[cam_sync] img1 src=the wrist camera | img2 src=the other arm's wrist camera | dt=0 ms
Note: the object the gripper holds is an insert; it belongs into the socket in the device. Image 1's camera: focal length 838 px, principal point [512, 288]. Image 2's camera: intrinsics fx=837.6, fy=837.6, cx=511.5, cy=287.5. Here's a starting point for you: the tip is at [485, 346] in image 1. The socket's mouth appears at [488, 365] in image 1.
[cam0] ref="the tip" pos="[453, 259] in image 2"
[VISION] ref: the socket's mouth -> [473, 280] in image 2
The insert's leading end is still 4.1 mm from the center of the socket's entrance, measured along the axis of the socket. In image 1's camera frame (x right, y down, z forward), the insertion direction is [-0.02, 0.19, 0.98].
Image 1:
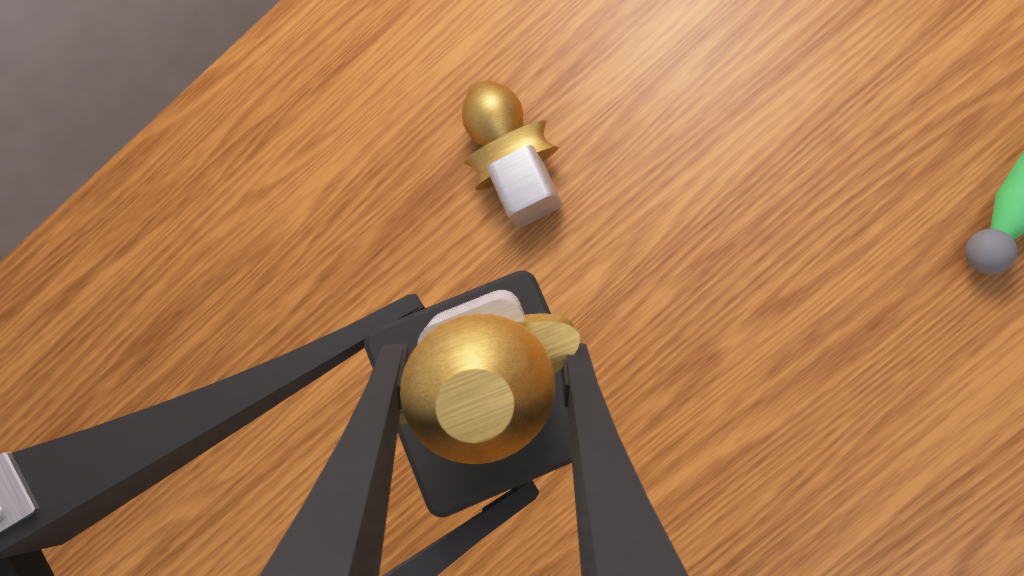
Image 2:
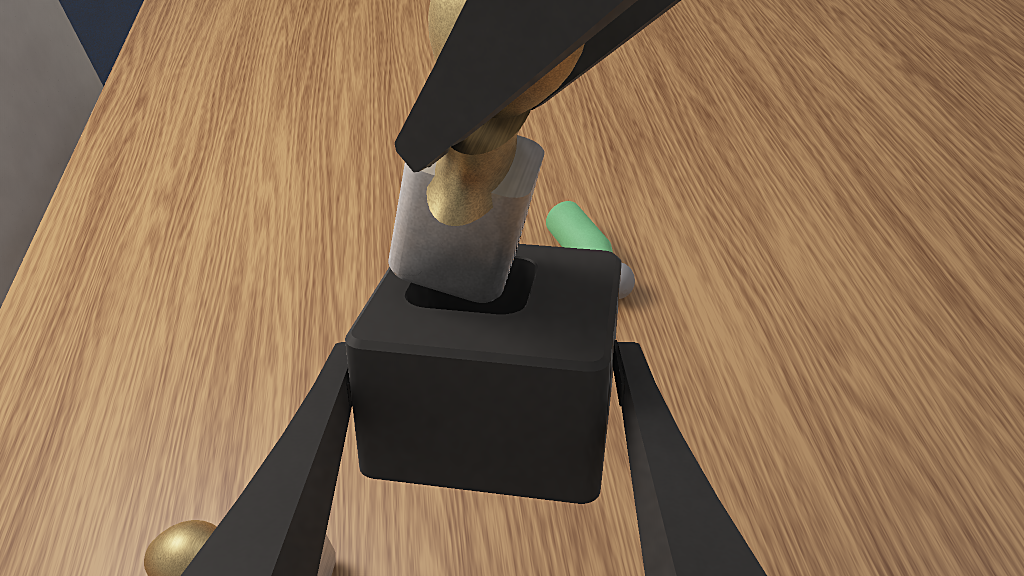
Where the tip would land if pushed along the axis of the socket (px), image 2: [454, 276]

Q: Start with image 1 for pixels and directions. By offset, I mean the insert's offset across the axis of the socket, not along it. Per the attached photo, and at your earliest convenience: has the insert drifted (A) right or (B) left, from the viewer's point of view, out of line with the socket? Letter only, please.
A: B
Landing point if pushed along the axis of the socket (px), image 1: [485, 347]
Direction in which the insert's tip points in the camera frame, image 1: [0.00, -0.08, 1.00]

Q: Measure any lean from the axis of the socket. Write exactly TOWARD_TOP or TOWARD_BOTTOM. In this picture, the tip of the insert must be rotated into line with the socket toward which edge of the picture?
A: TOWARD_BOTTOM

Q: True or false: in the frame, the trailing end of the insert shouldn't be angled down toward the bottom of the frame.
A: True

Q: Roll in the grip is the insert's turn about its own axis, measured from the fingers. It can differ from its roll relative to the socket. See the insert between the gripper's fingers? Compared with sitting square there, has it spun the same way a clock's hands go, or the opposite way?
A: It has spun the opposite way to a clock's hands, by 21°.

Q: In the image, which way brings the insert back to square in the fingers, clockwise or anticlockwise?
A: clockwise
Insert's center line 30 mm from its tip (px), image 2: [481, 139]

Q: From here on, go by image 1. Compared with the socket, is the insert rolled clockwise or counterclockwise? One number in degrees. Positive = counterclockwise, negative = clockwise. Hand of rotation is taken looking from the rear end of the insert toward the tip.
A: -1

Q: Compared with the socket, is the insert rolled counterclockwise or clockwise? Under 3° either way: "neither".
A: neither
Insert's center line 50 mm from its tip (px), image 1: [478, 383]
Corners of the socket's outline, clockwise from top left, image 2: [431, 249], [539, 258], [522, 315], [400, 304]
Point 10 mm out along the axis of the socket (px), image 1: [488, 361]

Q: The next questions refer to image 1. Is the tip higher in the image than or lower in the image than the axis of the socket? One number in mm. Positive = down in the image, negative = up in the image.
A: -5

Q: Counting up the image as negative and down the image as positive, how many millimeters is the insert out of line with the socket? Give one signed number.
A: -5 mm
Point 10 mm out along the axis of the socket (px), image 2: [472, 238]

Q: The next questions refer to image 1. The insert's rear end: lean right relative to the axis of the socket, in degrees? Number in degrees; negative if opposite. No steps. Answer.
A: -1

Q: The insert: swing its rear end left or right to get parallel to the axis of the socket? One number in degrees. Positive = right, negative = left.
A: 1

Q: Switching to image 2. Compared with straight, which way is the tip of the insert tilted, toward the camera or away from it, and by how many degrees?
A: Away from the camera, 10°
